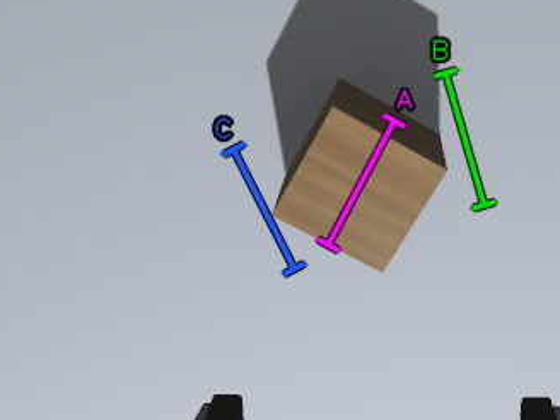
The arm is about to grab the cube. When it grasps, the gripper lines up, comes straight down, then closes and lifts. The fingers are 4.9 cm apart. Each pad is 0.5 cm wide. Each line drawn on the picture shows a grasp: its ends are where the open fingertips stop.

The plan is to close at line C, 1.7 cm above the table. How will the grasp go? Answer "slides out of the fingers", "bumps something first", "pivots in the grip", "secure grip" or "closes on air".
closes on air
